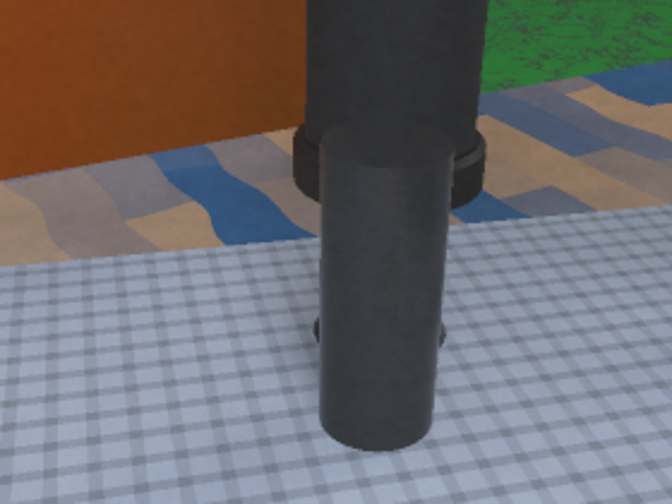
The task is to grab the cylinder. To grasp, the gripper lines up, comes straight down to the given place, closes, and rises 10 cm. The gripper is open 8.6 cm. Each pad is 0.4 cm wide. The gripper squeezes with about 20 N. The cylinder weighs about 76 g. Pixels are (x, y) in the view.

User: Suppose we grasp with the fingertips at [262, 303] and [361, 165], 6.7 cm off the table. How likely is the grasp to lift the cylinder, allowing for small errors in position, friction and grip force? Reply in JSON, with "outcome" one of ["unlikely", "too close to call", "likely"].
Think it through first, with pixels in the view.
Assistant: Way in: clear.
The fingers overlap it by 2.2 cm from their tips.
They only catch its edge, so the first finger pushes it aside.
Answer: {"outcome": "unlikely"}
